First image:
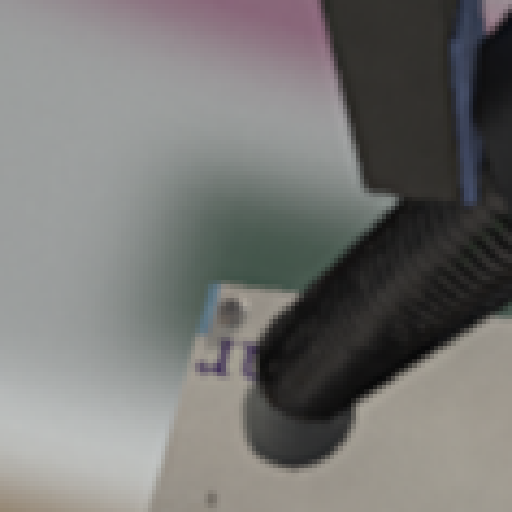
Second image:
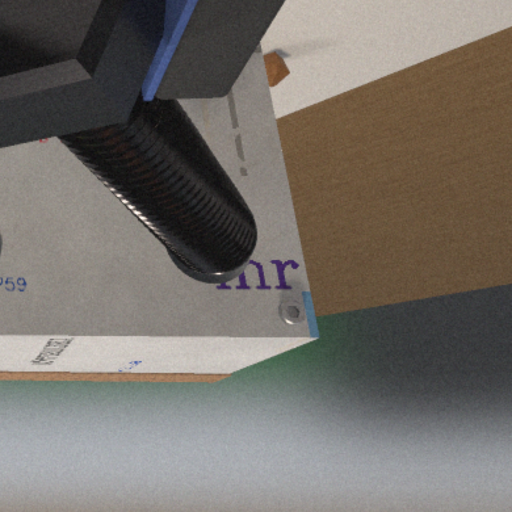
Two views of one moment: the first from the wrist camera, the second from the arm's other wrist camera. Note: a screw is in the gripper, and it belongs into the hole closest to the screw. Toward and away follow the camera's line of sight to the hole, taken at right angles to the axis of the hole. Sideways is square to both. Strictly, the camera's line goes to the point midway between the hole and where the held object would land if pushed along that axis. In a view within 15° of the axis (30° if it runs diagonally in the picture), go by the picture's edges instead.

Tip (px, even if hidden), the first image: (306, 367)
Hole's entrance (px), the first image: (298, 411)
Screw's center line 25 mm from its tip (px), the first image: (358, 326)
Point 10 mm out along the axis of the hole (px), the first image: (289, 390)
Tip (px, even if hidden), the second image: (213, 233)
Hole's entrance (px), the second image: (207, 240)
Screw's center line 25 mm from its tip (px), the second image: (184, 199)
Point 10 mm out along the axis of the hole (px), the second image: (219, 229)
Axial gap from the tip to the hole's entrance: 15.4 mm
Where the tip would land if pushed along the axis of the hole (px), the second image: (195, 249)
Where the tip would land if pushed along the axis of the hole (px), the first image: (318, 401)

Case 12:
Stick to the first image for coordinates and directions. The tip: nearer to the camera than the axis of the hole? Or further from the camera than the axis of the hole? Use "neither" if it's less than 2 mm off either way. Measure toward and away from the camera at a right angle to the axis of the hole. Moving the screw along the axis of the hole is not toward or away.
neither

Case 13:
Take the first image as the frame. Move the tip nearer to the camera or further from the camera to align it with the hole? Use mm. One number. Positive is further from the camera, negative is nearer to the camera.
-0.3

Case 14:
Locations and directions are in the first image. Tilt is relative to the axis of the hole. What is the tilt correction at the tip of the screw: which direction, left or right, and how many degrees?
Right, 21°

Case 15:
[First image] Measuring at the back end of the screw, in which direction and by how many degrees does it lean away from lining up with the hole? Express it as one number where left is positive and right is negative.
-21°

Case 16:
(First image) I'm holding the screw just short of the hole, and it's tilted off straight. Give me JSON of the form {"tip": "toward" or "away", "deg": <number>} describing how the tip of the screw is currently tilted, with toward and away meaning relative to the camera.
{"tip": "away", "deg": 18}

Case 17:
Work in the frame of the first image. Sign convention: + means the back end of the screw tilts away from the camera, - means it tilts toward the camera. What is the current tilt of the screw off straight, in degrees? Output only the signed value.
-18

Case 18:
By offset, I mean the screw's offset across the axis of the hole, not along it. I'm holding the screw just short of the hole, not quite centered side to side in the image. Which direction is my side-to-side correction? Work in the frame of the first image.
Leftward.

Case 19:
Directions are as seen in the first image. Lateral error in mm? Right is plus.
4.0 mm
